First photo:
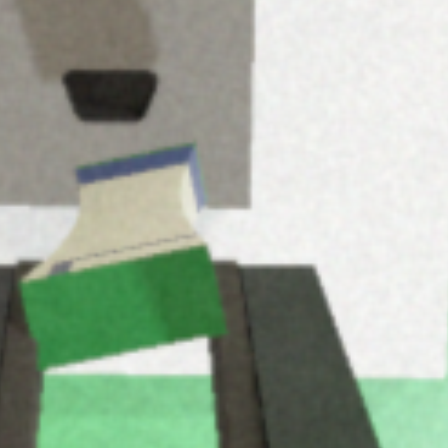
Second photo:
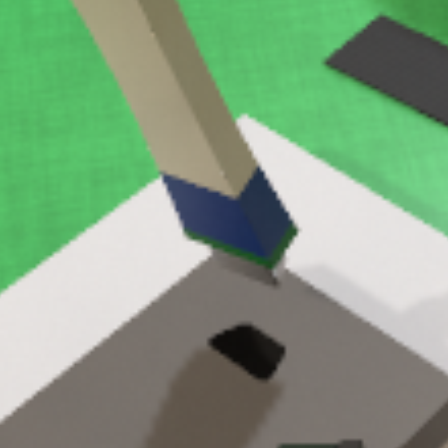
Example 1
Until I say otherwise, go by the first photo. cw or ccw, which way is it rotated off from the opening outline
ccw
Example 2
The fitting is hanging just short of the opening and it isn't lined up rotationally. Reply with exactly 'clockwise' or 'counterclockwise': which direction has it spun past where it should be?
counterclockwise
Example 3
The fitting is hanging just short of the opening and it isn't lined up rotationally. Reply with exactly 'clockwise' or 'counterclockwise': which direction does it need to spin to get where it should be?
clockwise
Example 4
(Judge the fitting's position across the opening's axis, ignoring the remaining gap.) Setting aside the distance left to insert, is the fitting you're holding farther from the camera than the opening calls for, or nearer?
Farther
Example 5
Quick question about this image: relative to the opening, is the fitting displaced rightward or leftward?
It's displaced rightward.
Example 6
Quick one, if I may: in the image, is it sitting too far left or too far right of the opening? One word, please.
right
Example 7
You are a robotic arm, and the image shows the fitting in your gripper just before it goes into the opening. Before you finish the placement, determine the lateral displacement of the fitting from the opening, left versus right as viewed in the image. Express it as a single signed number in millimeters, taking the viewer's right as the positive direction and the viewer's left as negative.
+3.8 mm
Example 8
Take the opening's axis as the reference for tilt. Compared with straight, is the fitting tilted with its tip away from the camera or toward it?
It's tilted with its tip away from the camera.
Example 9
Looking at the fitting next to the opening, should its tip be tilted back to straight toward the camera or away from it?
Its tip should be tilted back toward the camera.
